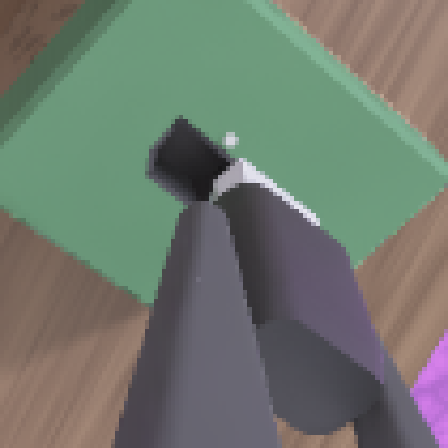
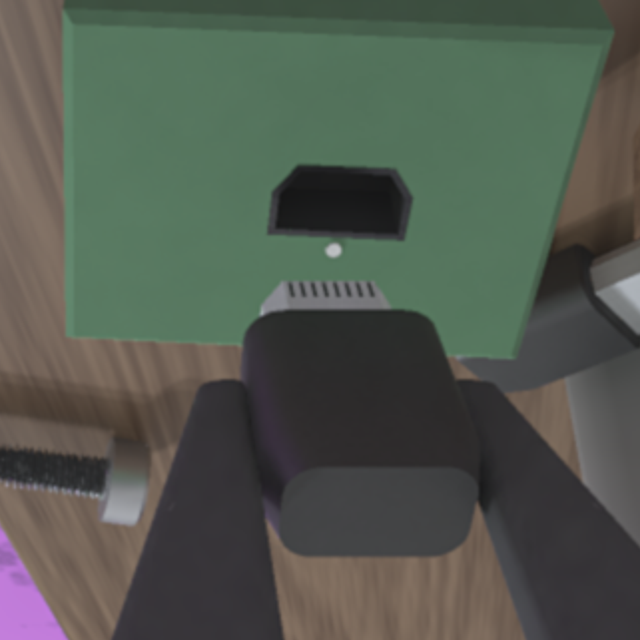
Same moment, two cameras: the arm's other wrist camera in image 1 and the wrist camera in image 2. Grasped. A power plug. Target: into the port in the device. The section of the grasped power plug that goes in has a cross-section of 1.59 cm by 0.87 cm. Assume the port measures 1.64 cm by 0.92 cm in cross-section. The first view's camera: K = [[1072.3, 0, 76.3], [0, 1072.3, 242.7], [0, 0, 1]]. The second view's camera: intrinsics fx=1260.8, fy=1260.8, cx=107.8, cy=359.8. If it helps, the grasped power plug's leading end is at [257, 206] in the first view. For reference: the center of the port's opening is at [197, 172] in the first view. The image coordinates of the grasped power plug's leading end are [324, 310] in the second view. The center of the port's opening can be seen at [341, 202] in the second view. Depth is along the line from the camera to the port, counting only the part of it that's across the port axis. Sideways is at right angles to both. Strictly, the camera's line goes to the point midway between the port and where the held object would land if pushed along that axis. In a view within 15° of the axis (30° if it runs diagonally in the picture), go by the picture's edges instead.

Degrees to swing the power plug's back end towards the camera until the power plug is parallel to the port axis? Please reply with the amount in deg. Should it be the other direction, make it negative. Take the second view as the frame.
-5
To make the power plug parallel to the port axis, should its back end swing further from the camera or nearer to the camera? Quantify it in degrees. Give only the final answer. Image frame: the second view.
Further, 5 deg
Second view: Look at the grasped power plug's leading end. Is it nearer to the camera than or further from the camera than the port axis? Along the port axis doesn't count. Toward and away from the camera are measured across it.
Further
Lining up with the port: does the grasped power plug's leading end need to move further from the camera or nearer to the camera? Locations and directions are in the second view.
Nearer
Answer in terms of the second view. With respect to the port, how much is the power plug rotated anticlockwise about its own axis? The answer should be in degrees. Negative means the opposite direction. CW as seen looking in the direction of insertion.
1
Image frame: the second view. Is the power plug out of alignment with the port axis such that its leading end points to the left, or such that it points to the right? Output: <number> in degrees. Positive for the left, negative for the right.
4
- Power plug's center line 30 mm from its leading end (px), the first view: [291, 339]
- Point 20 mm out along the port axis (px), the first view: [225, 239]
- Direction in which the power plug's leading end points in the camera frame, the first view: [0.00, -0.58, 0.82]
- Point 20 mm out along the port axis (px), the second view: [355, 297]
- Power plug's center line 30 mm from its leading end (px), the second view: [365, 465]
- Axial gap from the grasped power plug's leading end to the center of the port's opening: 15.5 mm
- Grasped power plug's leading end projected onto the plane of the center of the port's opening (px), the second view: [316, 237]
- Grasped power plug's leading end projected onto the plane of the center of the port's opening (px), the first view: [233, 156]
